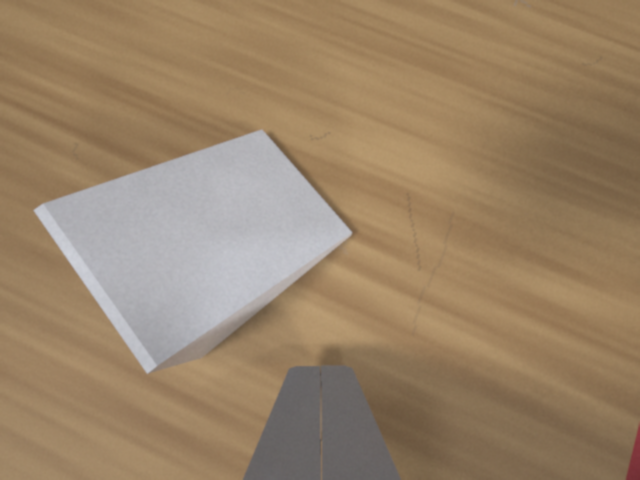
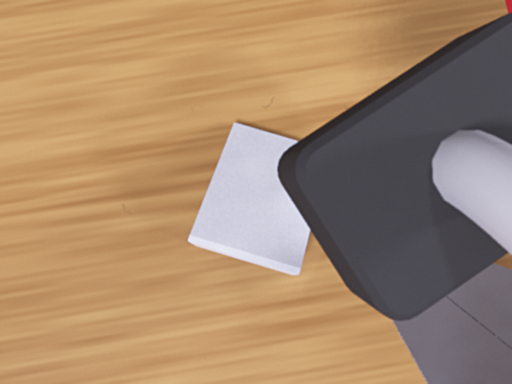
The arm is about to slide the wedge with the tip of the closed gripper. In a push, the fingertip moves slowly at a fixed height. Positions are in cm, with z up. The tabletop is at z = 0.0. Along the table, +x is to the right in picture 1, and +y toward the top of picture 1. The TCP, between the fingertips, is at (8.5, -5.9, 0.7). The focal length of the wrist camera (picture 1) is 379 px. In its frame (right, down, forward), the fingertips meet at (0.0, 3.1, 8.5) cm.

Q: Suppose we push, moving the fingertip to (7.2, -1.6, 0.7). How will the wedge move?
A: It slides, and turns counterclockwise by about 40° (seen from above).
